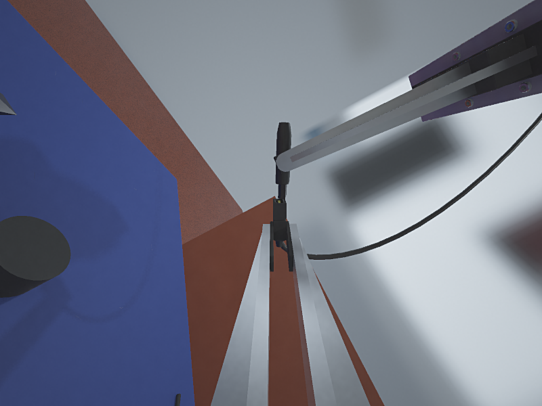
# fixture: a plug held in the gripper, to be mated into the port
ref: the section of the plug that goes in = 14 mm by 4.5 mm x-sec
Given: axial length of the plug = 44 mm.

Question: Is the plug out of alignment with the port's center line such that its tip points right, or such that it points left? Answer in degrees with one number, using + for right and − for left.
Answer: -1.9
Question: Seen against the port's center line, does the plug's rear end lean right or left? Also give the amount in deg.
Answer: 1.9° right
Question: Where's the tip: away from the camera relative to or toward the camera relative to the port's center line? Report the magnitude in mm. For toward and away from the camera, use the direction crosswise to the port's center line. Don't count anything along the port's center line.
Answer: Hard to tell from this view: probably between 6.0 mm toward and 10.0 mm away. I'd look again from closer, or from another side.
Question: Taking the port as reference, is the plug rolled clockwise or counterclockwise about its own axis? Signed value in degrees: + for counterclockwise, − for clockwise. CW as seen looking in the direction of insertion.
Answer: -6.7
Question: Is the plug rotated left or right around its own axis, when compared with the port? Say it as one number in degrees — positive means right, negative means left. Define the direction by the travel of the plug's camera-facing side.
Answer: -6.7
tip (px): (282, 197)
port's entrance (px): (279, 200)
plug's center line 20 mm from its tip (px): (283, 164)
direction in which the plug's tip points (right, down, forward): [-0.02, 0.97, 0.22]
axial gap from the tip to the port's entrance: 2.5 mm
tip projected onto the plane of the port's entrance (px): (282, 200)
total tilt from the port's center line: 2.9°
